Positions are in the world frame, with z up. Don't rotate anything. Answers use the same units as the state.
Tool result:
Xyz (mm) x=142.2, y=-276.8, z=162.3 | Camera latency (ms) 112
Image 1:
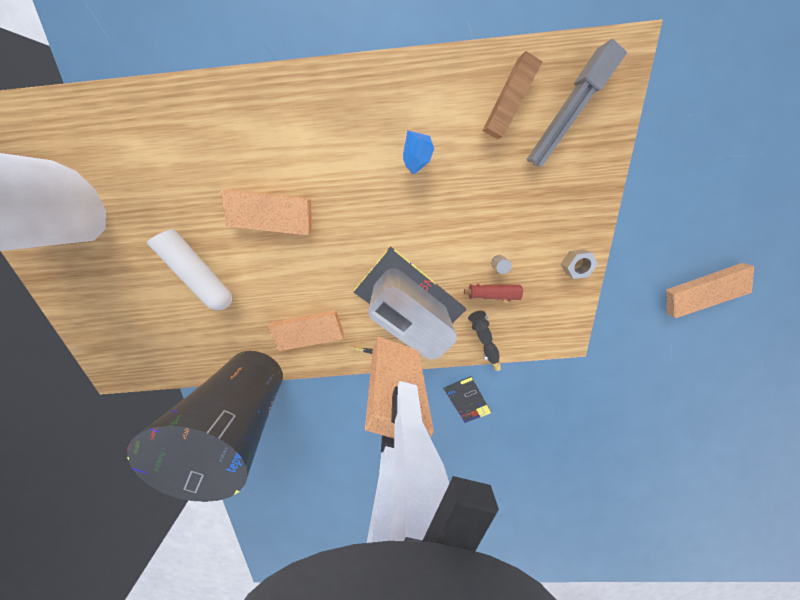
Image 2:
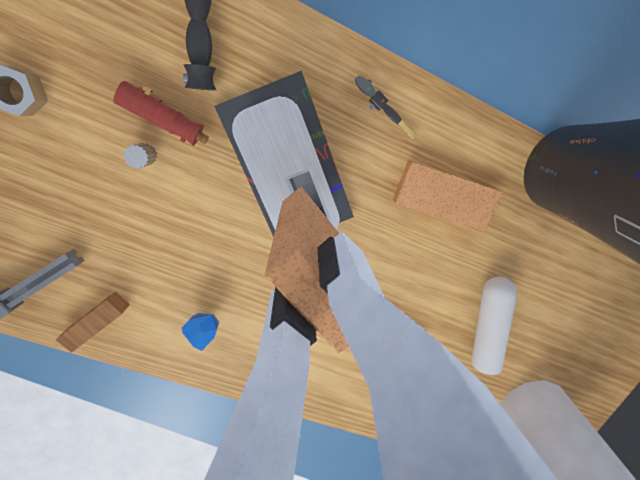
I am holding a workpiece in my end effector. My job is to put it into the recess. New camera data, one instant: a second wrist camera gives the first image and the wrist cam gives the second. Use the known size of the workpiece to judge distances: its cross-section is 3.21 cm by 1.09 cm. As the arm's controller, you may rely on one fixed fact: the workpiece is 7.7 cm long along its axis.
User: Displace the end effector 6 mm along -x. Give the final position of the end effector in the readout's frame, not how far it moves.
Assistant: x=136.2, y=-276.8, z=162.3
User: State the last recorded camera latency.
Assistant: 112 ms
